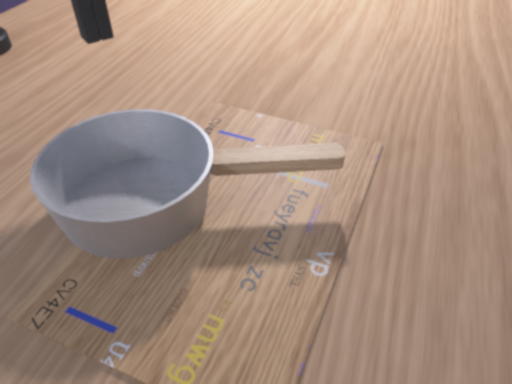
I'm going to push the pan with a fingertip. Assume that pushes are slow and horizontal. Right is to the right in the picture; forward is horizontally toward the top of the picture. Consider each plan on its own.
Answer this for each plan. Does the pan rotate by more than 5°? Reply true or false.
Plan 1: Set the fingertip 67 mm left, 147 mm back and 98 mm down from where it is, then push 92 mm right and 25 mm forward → false
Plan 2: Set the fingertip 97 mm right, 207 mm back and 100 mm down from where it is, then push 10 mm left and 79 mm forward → true
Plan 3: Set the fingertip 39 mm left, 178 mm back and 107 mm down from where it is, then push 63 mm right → true
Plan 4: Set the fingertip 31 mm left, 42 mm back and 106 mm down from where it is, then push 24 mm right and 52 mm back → true
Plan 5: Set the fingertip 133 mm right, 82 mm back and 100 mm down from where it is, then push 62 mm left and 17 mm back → true
